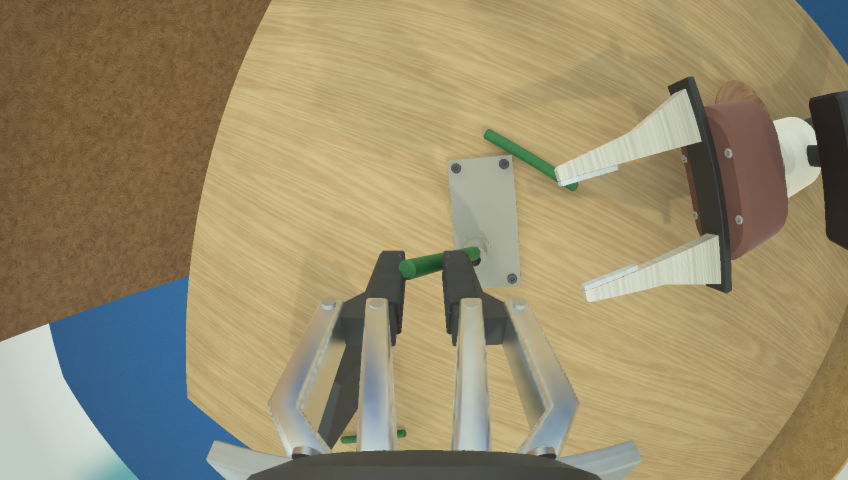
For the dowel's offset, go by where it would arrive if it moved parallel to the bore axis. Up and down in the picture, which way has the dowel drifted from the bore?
Up
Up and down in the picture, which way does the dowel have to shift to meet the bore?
Down
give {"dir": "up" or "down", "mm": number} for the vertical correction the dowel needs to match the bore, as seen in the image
{"dir": "down", "mm": 4.1}
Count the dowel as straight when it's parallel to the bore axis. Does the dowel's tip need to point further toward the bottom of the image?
No
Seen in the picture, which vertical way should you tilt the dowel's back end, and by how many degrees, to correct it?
Down, 4°
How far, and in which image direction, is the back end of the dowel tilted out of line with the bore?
19° to the left
